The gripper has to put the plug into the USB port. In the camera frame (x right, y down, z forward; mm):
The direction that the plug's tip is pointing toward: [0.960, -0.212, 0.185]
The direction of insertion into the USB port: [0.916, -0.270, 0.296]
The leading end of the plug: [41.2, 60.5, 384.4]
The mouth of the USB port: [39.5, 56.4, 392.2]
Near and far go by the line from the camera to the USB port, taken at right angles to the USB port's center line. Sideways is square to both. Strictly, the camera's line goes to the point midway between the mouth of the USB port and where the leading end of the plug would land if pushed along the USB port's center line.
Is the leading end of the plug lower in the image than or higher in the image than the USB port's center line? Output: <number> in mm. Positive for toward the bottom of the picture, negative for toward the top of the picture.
5.7
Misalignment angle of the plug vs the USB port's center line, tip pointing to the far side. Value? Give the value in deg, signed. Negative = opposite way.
-6
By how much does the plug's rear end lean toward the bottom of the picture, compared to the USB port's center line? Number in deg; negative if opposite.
-5
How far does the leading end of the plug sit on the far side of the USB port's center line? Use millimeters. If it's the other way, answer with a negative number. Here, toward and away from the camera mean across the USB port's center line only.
-6.7
